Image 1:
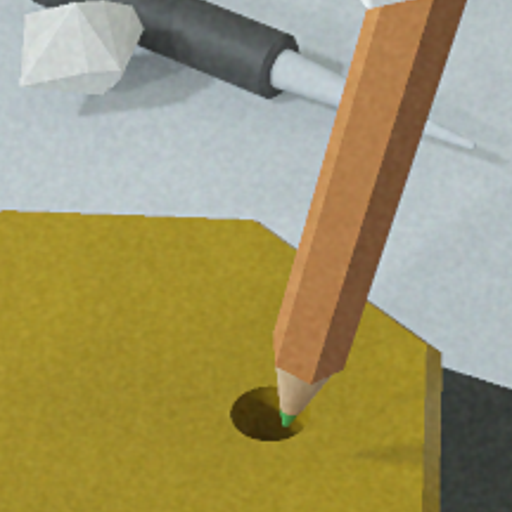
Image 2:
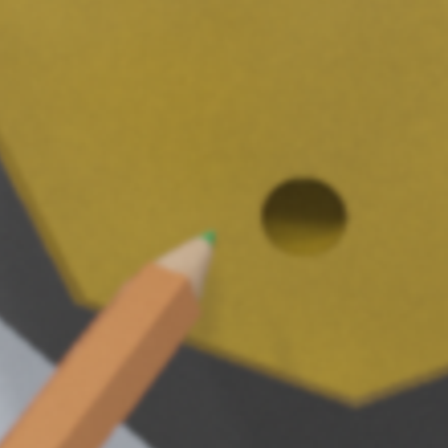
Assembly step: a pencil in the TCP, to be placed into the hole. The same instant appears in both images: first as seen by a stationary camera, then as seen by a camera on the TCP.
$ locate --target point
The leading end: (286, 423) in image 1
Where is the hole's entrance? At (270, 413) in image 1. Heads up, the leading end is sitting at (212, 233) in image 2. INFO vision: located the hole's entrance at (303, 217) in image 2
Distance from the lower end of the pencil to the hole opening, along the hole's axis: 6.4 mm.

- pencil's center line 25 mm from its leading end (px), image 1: (330, 279)
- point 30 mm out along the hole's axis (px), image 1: (268, 192)
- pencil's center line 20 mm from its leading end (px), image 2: (134, 336)
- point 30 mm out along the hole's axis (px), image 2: (281, 350)
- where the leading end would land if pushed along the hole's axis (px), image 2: (218, 207)
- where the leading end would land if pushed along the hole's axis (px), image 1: (286, 468)
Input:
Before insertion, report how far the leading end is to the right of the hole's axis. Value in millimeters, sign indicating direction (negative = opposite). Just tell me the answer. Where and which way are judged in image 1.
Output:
1.6
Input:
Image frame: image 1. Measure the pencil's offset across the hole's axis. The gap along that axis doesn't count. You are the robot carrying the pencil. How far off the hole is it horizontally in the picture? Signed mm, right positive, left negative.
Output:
+1.6 mm
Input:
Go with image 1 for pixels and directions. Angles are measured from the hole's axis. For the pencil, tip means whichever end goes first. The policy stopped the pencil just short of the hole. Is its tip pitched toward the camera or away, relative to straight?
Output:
Its tip is pitched away from the camera.
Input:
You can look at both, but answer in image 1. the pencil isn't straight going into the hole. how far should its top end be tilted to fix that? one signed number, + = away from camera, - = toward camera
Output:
+13°
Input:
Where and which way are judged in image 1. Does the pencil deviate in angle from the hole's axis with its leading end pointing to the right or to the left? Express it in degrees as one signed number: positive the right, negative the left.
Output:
-10
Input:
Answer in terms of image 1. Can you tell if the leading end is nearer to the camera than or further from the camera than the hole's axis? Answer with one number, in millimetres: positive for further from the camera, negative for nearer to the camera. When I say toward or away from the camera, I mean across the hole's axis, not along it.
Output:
-8.2
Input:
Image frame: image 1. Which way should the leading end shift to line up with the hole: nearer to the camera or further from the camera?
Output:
further
